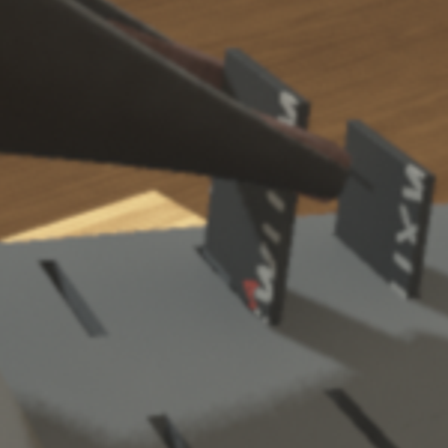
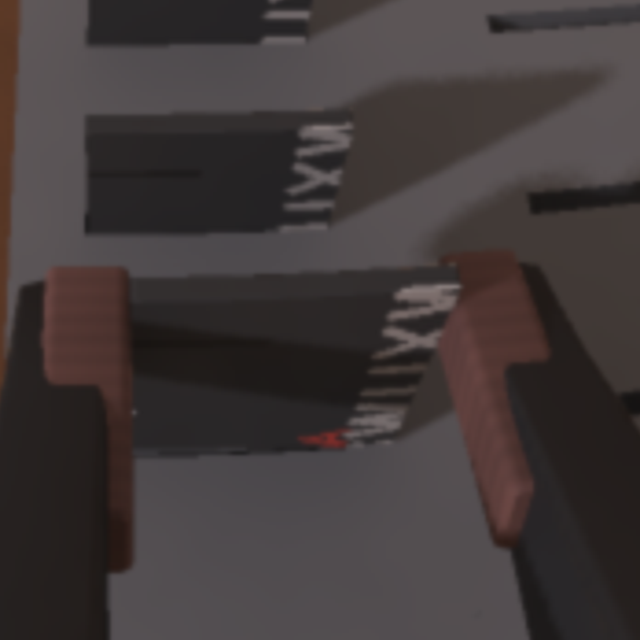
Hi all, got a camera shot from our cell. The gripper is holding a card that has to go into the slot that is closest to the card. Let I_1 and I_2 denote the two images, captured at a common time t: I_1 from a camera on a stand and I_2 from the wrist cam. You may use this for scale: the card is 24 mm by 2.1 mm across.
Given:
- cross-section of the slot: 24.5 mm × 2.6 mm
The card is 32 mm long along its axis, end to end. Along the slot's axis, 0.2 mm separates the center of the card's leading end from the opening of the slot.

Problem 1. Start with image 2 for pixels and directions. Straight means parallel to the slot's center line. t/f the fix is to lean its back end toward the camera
true
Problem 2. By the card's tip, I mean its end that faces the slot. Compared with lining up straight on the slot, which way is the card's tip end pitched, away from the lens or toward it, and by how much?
Toward the lens, 2°
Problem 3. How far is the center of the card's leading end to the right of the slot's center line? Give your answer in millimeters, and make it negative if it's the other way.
+3.6
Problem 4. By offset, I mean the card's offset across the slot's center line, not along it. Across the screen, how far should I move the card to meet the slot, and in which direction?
3.6 mm to the left
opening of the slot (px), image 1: [231, 279]
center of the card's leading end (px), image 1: [240, 289]
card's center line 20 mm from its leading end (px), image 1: [256, 157]
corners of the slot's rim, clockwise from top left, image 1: [191, 246], [207, 245], [273, 315], [256, 317]
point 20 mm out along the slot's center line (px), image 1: [242, 150]
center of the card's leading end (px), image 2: [260, 441]
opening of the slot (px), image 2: [219, 442]
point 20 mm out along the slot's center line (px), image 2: [236, 362]
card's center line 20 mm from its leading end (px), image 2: [281, 352]
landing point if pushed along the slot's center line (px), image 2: [260, 442]
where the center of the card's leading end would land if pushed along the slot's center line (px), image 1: [239, 290]
